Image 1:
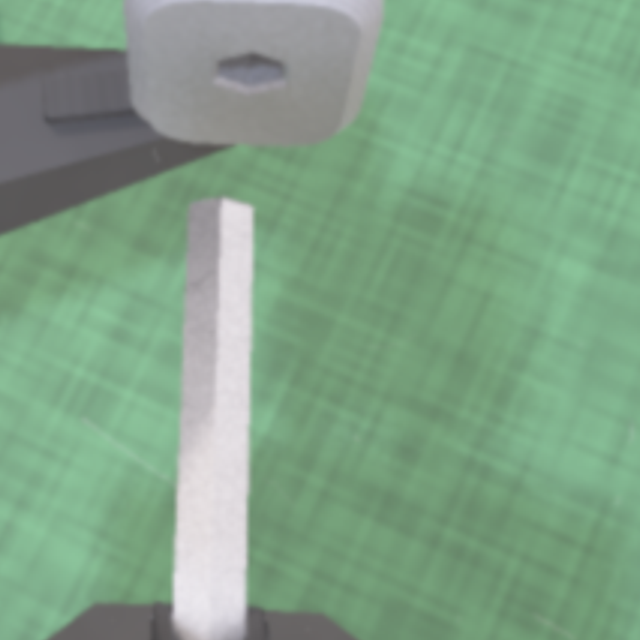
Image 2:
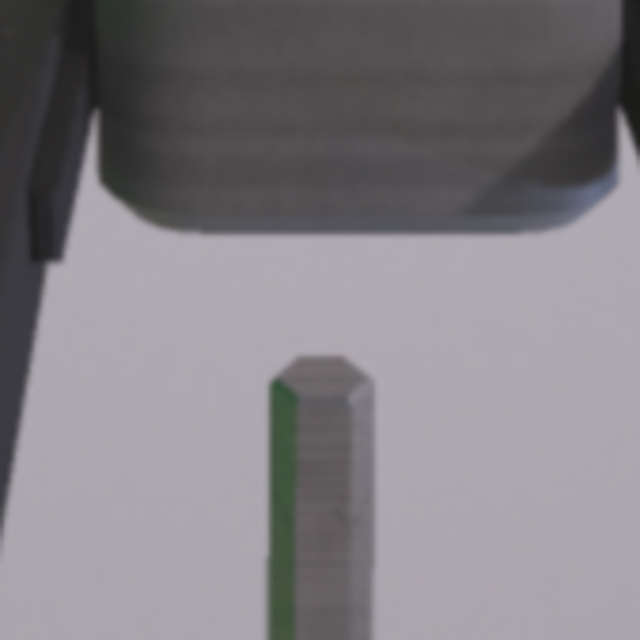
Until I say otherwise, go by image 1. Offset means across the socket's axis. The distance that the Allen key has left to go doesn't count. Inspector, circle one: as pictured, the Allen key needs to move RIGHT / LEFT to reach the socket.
Right
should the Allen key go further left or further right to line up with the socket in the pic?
further right
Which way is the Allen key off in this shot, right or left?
It's off to the left.
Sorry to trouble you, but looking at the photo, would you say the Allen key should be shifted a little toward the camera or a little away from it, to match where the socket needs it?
toward
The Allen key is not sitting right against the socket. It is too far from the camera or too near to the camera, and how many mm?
Too far from the camera, by 3.4 mm.
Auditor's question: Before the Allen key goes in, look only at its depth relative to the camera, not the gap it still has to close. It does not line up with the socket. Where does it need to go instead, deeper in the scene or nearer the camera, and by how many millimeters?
Nearer the camera, 3.4 mm
